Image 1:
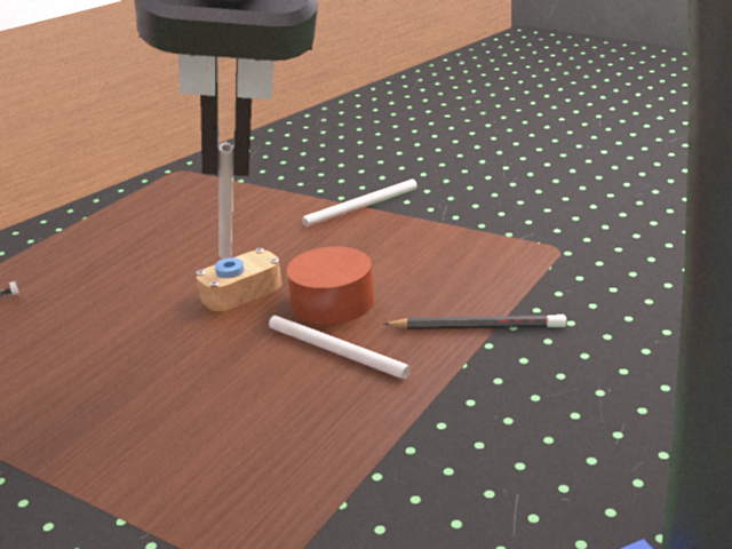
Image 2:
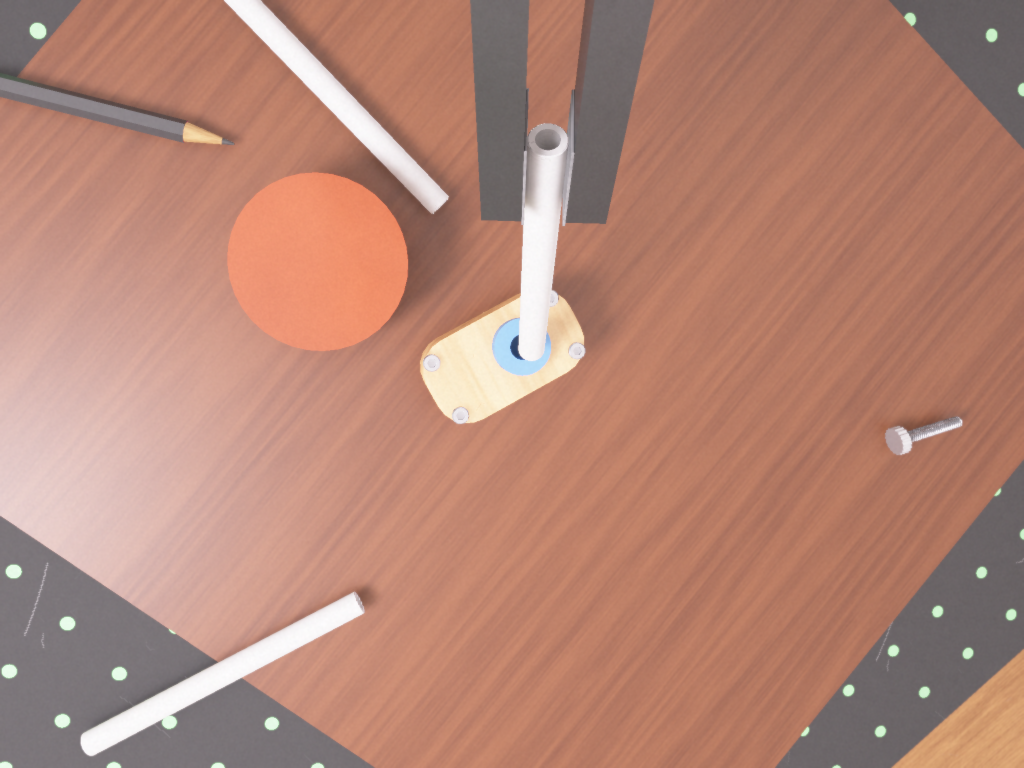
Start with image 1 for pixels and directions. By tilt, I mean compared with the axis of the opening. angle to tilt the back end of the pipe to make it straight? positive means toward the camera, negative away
-28°

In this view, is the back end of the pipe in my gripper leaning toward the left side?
No

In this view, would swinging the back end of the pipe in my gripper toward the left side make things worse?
No

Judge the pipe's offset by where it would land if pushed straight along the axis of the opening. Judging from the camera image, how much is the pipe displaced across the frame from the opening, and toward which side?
1 mm toward the left

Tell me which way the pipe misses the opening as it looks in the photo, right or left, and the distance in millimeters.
Left, 1 millimeter
